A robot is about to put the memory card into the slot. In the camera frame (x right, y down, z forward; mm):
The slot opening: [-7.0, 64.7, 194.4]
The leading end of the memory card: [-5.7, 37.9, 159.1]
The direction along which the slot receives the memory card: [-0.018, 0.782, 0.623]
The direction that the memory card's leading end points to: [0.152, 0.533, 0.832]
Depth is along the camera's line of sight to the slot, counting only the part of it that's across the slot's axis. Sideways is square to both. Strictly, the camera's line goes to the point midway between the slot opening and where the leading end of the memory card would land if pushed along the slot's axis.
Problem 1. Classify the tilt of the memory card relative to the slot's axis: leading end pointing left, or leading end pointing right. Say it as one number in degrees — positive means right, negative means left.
10
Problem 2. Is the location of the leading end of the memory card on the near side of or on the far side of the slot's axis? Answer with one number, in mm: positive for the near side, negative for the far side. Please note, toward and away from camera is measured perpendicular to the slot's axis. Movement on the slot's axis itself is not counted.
10.9
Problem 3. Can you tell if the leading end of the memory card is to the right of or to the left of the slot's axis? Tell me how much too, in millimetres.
right, 0.2 mm
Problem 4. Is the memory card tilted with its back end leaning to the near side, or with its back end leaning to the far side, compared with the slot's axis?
near side
